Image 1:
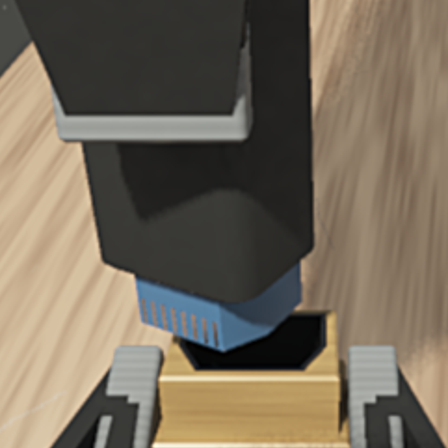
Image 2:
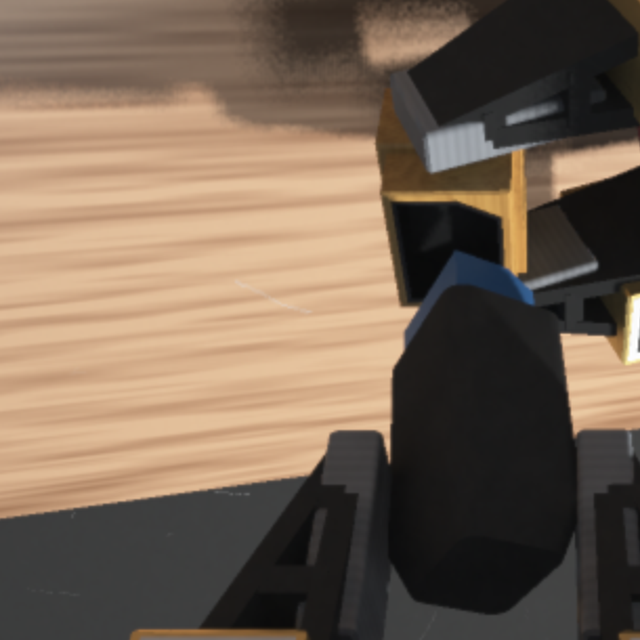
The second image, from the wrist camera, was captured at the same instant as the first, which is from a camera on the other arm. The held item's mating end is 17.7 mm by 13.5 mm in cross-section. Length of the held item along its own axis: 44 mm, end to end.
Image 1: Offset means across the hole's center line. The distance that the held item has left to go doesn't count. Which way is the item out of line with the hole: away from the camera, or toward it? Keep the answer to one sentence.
It is out of line toward the camera.
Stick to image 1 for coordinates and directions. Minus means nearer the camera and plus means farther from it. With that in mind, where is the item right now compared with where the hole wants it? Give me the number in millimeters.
-2.3 mm
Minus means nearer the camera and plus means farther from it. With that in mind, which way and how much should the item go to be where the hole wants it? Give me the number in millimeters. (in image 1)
+2.3 mm
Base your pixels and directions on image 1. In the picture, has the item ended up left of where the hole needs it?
Yes
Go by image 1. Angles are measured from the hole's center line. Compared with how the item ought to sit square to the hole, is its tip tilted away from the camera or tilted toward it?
Away from the camera
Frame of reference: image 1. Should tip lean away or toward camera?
toward
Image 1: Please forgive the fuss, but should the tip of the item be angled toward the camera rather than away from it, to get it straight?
Yes
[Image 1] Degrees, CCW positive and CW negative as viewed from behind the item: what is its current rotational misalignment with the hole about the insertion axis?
-30°
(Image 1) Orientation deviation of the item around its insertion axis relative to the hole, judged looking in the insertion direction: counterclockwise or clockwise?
clockwise
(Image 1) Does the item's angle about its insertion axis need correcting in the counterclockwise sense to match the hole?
Yes.
